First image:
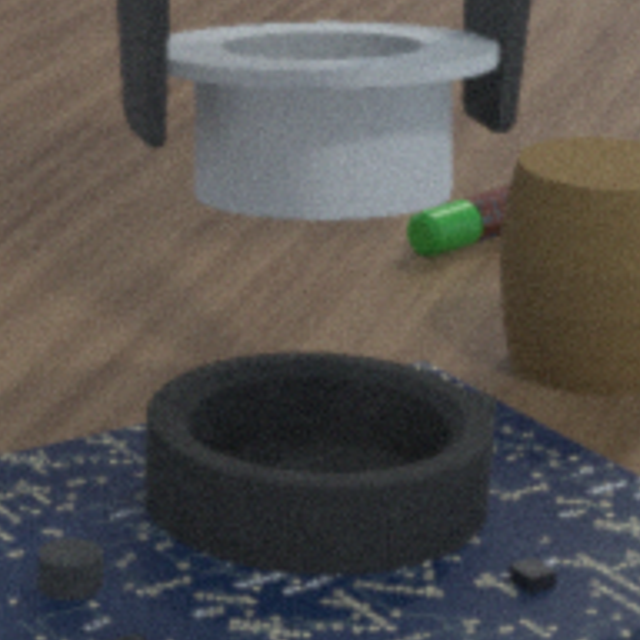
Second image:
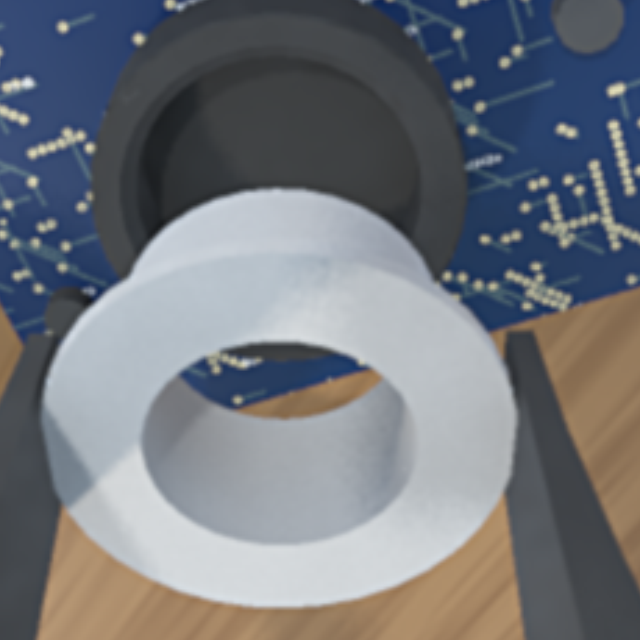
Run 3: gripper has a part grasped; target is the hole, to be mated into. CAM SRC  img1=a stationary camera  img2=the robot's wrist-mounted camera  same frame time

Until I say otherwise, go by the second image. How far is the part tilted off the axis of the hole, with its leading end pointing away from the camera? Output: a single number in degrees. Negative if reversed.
-7.2
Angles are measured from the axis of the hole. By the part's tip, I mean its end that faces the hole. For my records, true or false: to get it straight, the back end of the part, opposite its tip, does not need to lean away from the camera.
True
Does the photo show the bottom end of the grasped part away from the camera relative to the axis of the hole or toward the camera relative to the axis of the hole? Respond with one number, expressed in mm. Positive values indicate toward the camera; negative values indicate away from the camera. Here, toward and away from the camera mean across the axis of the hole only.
0.3
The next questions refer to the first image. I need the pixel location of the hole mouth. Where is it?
[320, 413]
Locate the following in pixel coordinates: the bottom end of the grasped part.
[323, 193]
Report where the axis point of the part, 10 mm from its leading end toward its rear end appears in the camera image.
[322, 112]
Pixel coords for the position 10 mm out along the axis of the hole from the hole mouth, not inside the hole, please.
[323, 340]
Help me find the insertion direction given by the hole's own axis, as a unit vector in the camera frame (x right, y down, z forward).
[-0.04, 0.92, 0.40]
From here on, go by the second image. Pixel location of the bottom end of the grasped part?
[281, 325]
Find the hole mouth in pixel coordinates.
[278, 201]
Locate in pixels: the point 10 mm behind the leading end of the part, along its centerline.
[280, 390]
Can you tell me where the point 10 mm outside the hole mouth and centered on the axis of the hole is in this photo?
[276, 239]
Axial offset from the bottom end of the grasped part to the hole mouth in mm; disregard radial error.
29.5 mm
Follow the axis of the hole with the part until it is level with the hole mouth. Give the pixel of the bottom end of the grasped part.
[287, 200]
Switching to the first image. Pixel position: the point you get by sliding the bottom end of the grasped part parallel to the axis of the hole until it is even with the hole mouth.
[312, 414]
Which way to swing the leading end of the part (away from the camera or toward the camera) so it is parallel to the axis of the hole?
away
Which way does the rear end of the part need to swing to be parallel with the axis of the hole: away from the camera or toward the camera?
toward
